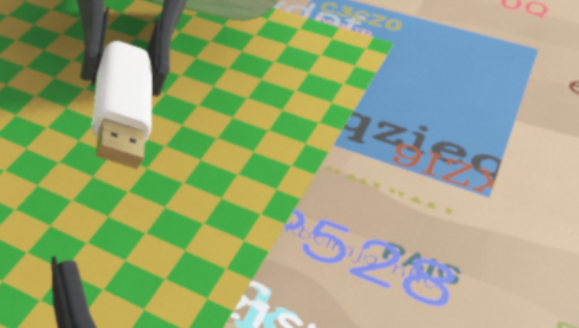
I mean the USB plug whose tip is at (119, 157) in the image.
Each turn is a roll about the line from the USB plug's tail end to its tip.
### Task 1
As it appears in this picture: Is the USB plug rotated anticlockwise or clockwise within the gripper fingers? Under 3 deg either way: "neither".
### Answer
clockwise
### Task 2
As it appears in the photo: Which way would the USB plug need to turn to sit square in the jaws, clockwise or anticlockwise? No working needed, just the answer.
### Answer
anticlockwise
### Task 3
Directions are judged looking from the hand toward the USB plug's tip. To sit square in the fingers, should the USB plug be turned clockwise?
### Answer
yes
